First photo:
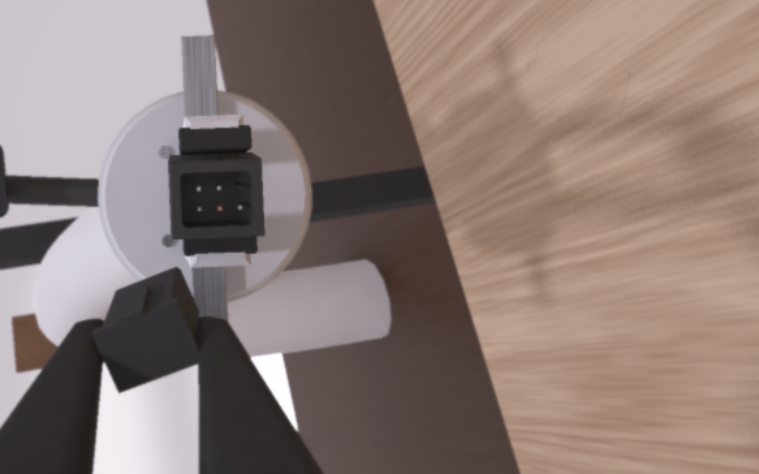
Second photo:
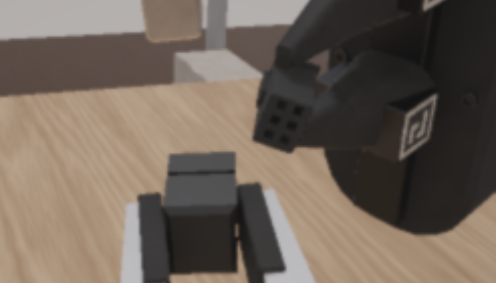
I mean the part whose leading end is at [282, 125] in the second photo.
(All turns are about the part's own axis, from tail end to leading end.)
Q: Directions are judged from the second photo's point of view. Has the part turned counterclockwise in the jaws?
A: no
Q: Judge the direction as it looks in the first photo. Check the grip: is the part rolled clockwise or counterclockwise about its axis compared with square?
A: counterclockwise
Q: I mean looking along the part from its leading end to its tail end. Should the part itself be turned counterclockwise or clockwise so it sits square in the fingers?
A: counterclockwise
